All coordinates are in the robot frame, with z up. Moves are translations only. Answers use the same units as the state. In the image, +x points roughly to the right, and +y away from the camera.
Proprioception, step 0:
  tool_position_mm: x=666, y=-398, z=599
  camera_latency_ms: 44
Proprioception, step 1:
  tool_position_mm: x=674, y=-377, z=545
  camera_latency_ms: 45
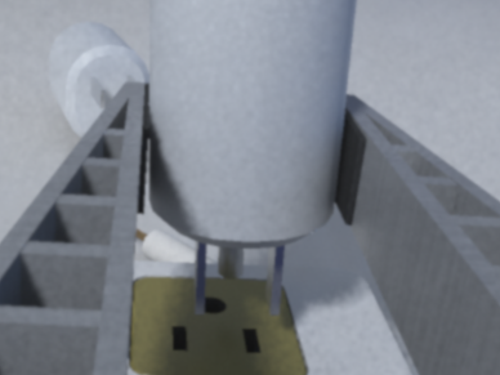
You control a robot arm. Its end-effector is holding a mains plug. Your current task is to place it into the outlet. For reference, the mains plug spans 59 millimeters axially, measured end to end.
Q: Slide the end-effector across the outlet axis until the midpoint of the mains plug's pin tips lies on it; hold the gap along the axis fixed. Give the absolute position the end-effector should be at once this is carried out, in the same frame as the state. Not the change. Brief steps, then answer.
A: Now at x=674, y=-377, z=545
Move by x=-3, y=0, z=0
x: 674 - 3 = 671
y: -377 + 0 = -377
z: 545 + 0 = 545
Answer: x=671, y=-377, z=545
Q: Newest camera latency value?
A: 45 ms
